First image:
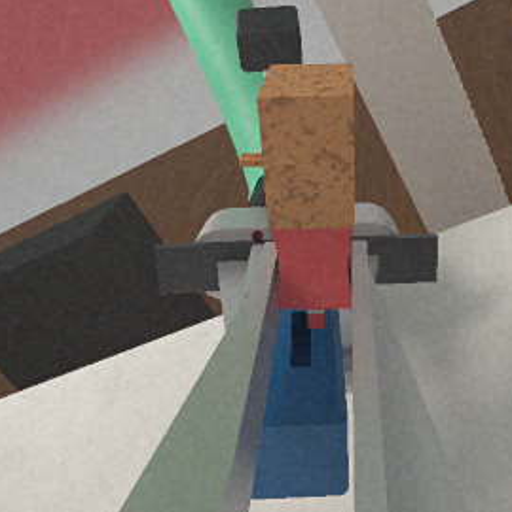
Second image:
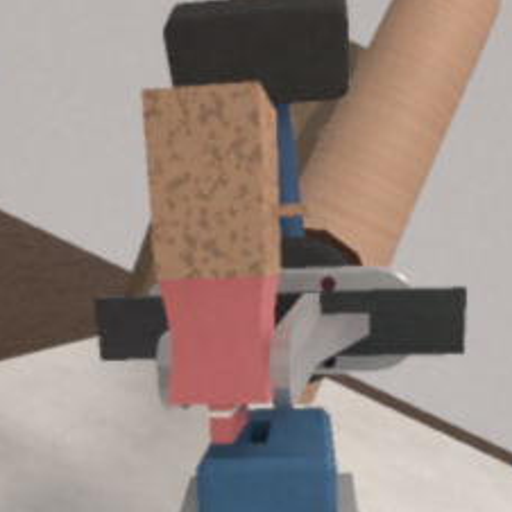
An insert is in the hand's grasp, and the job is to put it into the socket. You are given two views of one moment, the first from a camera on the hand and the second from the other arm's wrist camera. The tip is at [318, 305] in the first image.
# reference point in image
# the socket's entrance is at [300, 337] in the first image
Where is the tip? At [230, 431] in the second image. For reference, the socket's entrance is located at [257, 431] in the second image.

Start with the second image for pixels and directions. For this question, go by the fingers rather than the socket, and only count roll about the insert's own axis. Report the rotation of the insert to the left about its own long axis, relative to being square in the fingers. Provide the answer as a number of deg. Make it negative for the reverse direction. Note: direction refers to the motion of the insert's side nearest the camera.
0
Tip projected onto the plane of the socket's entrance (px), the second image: [231, 443]
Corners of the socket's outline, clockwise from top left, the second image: [250, 421], [272, 420], [266, 443], [241, 443]
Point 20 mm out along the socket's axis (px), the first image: [297, 275]
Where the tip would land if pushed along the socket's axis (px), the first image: [318, 312]
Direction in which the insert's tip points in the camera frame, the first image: [0.03, 0.86, 0.51]
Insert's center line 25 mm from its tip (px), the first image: [314, 227]

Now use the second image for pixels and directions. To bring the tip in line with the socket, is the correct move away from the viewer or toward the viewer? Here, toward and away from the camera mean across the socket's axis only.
Away

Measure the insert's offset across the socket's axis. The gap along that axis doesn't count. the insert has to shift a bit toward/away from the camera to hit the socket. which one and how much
away, 10.6 mm
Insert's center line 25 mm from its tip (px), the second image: [224, 312]
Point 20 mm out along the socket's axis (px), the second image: [254, 343]

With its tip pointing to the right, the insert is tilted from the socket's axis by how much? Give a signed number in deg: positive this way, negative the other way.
0

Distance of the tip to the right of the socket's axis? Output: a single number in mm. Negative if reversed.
-6.0

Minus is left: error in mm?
-6.0 mm

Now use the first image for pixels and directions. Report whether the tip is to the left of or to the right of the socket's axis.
Right
